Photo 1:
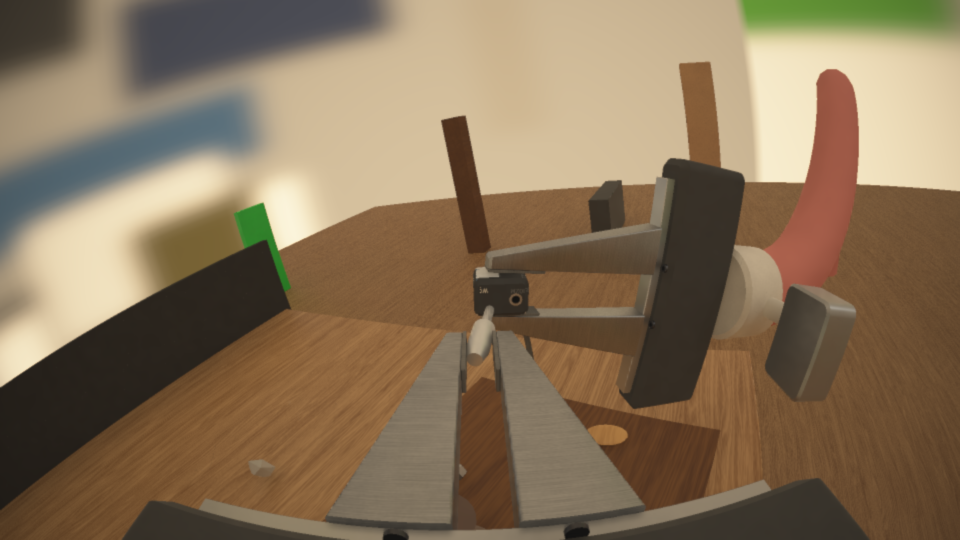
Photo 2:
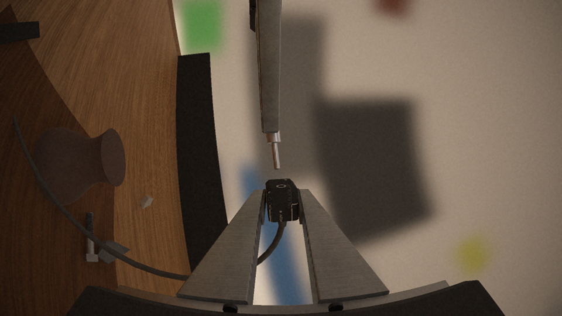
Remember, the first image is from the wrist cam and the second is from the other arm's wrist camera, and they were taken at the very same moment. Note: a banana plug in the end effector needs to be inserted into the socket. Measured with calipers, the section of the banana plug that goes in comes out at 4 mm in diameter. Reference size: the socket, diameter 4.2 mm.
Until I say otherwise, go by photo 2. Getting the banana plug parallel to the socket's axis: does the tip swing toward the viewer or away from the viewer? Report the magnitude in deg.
away, 10 degrees
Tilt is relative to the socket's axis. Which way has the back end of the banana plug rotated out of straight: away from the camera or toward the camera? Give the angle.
Away from the camera, 10°
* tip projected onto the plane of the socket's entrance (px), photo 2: (277, 181)
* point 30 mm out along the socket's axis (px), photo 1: (523, 326)
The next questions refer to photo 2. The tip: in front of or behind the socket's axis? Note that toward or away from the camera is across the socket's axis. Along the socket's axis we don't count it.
behind
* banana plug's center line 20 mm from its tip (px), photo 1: (483, 330)
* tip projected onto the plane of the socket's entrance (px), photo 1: (489, 302)
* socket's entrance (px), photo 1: (515, 299)
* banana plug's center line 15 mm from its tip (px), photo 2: (274, 146)
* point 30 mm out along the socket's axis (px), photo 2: (279, 137)
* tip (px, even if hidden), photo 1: (489, 308)
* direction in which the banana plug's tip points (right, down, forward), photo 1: [0.16, -0.37, 0.92]
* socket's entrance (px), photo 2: (281, 186)
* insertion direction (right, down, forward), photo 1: [-0.02, -0.30, 0.95]
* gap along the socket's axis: 8 mm
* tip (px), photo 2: (277, 169)
